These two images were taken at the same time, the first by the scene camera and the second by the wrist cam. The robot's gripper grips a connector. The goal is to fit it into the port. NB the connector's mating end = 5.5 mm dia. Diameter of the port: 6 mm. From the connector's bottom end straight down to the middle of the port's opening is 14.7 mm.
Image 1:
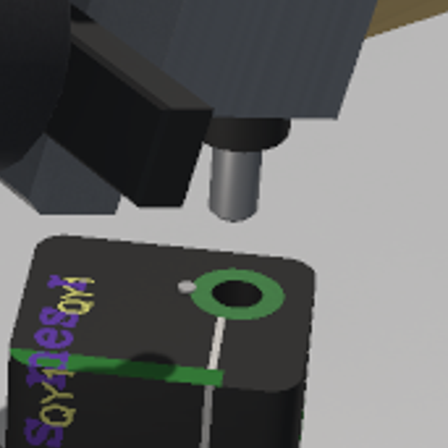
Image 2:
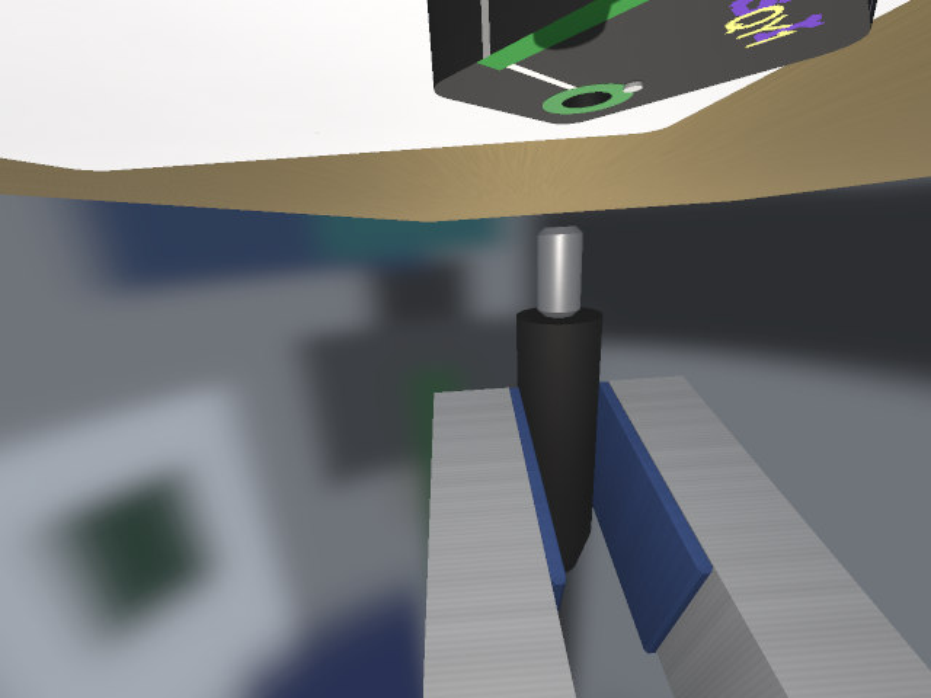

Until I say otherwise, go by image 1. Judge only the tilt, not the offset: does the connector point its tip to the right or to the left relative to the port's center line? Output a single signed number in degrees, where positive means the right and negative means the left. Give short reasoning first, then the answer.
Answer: Tip at [232, 213]
10 mm back along its center line: [238, 134]
If it were straight, that would be at [238, 134]
The difference has a component of 0.0 px to the right
At about 9.15 px/mm, that's 0.0 / 9.15 = 0.0 mm
Its rear end leans asin(0.0 / 10) = 0° that way
Answer: 0
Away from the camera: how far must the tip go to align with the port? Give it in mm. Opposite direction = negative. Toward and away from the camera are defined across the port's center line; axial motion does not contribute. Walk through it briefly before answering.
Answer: Image 1: tip at [232, 213], port at [237, 294]
Image 2: tip at [559, 226], port at [586, 100]
Let g be the gap along the axis, d the offset away from image 1's camera, and s the offset to the right in image 1
s ≈ -1.2 mm
In image 1 it looks 8.9 mm out along the axis: 0.85 g + 0.53 d = 8.9
In image 2 it looks -2.6 mm across the axis (right is positive): 0.55 d - 0.84 s = -2.6
Solving: g = 14.6 mm, d = -6.6 mm
Answer: 6.6
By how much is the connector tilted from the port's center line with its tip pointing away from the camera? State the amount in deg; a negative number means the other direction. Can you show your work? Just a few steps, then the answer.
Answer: Tip at [232, 213]
10 mm back along its center line: [238, 134]
If it were straight, that would be at [238, 134]
The difference has a component of 0.0 px further from the camera
At about 4.55 px/mm, that's 0.0 / 4.55 = 0.0 mm
Its rear end leans asin(0.0 / 10) = 0° that way
Answer: 0
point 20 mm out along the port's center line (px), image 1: [248, 143]
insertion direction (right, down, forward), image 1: [-0.05, 0.83, 0.56]
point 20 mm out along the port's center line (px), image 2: [580, 264]
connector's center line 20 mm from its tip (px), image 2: [557, 377]
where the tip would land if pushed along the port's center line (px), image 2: [562, 87]
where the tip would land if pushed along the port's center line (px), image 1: [224, 324]
